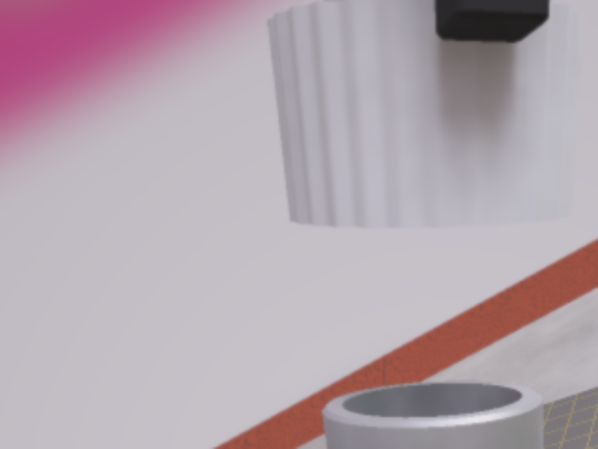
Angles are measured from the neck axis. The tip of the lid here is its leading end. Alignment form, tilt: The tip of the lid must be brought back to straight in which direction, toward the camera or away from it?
The tip must be brought back 7° toward the camera.
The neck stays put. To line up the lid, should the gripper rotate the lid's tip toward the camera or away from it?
Rotate the tip 7° toward the camera.
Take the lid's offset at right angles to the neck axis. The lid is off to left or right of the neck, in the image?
Right
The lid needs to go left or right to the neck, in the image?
Left
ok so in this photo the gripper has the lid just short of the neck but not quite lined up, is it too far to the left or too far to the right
too far to the right
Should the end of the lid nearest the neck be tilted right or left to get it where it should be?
right
